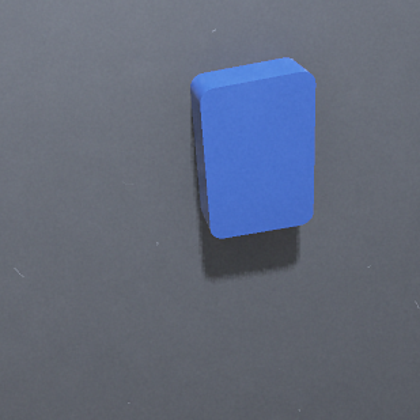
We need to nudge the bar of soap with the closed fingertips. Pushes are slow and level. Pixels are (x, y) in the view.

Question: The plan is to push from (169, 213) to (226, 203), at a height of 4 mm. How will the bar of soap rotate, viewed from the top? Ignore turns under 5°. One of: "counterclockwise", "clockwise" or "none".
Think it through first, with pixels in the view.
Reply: In the view, it goes mostly right.
The center of mass is at (252, 151). Projected to the push's height, it's at (248, 145).
The push's line passes below the center of mass.
Pushing right, below the center of mass, turns it counterclockwise.
Answer: counterclockwise
